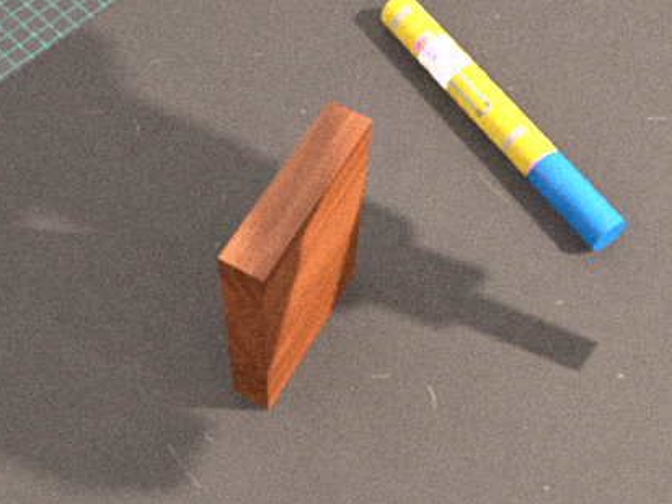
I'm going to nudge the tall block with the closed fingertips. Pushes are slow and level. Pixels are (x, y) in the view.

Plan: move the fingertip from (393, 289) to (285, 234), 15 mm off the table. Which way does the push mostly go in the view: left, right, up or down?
left

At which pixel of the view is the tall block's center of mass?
(296, 268)

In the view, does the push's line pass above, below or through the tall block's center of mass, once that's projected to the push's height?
Above it

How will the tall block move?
It slides, and turns counterclockwise by about 40° (seen from above).
